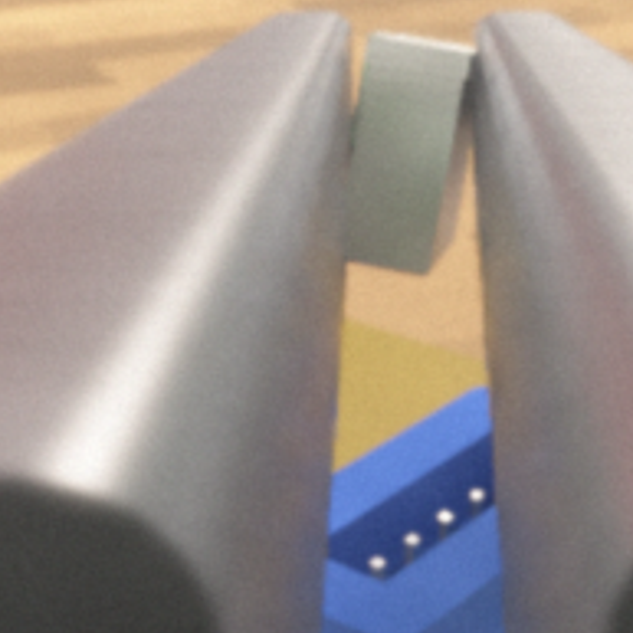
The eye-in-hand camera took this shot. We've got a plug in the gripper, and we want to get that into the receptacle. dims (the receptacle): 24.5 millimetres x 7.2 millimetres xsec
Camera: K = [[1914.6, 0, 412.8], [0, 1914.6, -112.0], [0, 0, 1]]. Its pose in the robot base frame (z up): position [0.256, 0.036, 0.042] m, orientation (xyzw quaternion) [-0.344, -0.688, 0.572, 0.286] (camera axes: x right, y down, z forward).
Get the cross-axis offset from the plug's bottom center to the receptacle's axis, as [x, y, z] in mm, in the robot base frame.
[-0.9, 3.7, 0.0]
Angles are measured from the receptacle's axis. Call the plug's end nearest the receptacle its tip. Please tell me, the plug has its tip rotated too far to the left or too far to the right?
Too far to the left.
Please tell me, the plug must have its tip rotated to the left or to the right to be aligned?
To the right.
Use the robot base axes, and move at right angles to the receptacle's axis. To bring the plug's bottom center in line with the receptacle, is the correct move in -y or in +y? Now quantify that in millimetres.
3.7 mm +y
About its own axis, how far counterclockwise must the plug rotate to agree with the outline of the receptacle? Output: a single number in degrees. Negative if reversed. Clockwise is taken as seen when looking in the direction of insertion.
-30
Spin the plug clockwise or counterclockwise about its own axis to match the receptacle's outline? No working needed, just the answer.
Clockwise
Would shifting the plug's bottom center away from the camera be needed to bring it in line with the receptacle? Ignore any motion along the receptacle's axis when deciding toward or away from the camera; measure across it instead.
No
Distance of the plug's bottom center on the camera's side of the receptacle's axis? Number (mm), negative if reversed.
-1.5
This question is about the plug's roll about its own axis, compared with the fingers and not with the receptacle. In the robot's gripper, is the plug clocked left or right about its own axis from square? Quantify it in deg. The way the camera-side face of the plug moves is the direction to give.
6 degrees left
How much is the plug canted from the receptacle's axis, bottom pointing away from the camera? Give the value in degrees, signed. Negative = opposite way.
-14
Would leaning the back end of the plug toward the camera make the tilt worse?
No
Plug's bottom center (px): (398, 251)
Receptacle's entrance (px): (445, 498)
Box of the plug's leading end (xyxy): [333, 228, 454, 278]
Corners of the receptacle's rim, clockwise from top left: (305, 550), (496, 426), (571, 451), (384, 582)
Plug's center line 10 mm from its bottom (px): (422, 120)
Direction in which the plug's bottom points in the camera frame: [-0.18, 0.98, -0.07]
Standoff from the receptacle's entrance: 19.3 mm
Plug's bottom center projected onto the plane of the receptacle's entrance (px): (398, 488)
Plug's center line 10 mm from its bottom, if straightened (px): (398, 124)
